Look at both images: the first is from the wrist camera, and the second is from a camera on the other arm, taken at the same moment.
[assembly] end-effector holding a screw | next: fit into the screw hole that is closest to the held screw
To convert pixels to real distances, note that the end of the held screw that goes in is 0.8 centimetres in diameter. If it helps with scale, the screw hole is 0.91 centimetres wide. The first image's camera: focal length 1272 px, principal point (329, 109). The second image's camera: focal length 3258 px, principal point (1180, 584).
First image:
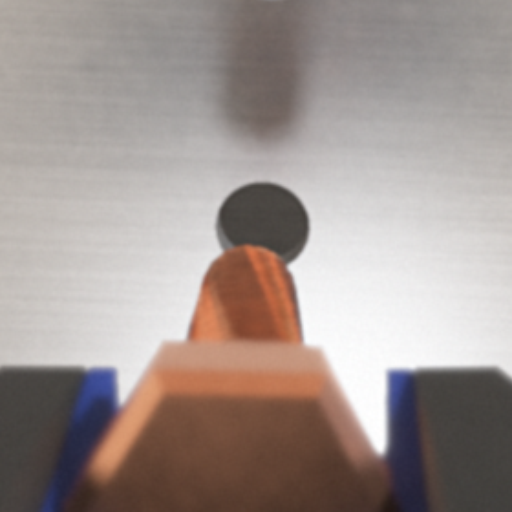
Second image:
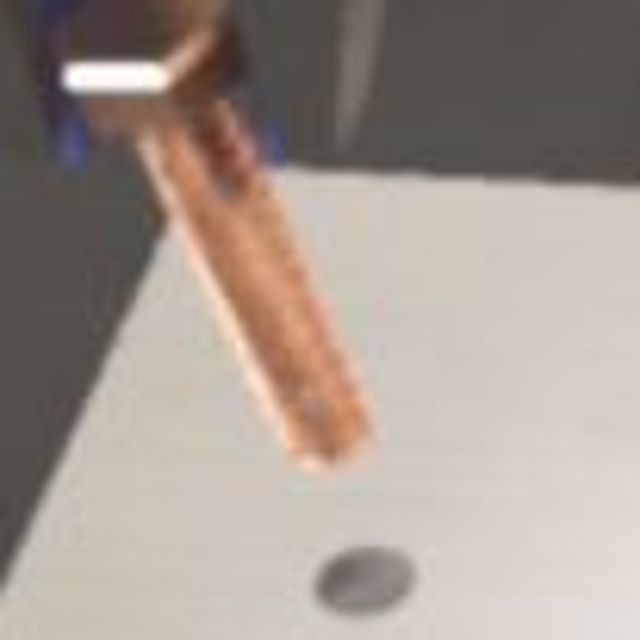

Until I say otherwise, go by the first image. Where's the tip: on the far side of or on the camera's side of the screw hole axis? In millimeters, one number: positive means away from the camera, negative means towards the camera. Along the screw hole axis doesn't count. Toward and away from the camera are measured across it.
-1
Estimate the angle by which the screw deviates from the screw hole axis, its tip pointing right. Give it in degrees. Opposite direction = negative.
-1
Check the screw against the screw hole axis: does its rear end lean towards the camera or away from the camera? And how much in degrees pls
Towards, 11°
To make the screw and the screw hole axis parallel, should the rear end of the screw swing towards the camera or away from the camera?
Away
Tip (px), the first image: (248, 293)
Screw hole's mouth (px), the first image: (262, 227)
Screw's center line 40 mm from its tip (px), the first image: (239, 446)
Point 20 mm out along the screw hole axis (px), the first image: (250, 305)
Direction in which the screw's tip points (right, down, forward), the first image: [-0.05, -0.04, 1.00]
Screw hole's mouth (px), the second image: (366, 581)
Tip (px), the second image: (327, 432)
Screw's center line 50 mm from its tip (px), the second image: (138, 19)
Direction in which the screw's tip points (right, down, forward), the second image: [0.06, 0.56, 0.83]
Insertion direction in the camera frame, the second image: [0.00, 0.70, 0.72]
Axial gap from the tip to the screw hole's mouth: 19 mm
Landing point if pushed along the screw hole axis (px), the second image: (366, 586)
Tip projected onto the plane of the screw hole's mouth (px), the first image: (260, 221)
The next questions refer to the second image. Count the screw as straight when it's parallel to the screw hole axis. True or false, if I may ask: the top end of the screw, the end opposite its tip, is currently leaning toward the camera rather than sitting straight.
True
